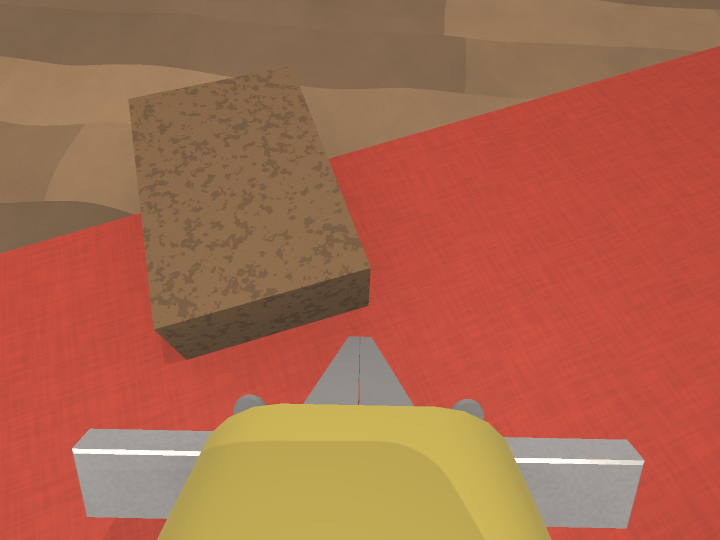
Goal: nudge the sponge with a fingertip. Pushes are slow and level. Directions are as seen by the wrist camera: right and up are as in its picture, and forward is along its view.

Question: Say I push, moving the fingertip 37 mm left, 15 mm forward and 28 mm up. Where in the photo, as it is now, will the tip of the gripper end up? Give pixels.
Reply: (241, 248)

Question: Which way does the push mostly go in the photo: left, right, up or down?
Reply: left

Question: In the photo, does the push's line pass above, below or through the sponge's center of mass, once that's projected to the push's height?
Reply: Below it

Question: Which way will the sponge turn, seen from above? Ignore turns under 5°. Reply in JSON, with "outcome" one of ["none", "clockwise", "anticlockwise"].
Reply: {"outcome": "clockwise"}
